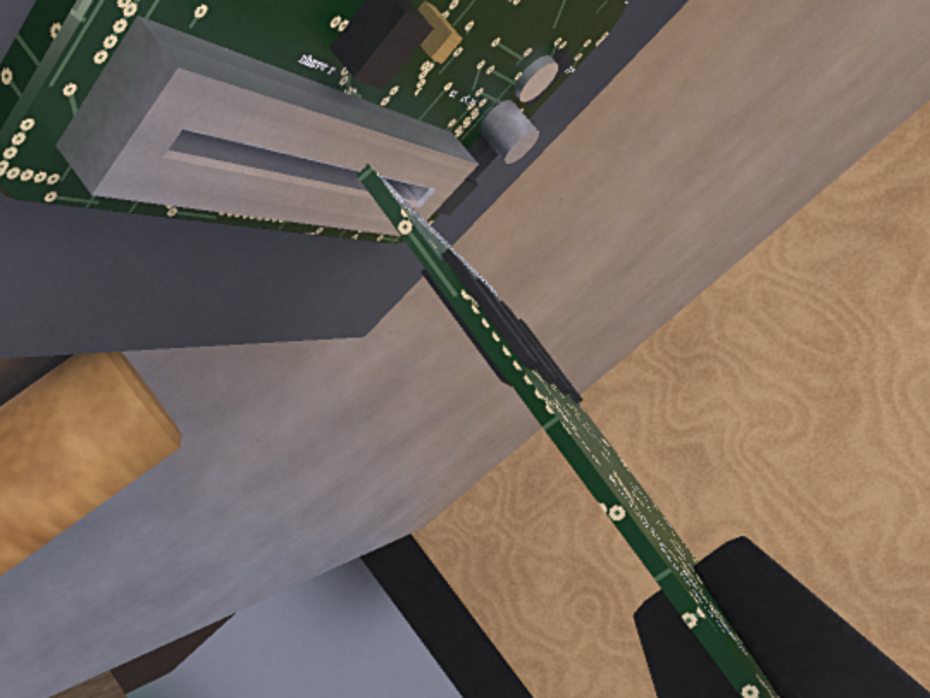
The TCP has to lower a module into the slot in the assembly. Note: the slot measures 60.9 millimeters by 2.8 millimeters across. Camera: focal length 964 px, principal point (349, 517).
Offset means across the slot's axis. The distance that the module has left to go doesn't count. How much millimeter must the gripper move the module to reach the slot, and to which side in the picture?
6 mm to the left

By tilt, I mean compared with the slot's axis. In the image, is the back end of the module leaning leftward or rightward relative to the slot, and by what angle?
Leftward, 2°

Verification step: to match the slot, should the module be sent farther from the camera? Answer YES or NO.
YES

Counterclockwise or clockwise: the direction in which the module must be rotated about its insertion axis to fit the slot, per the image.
counterclockwise

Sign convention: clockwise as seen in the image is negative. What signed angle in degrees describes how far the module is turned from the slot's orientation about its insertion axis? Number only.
-14

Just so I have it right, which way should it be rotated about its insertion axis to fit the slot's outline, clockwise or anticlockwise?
Anticlockwise
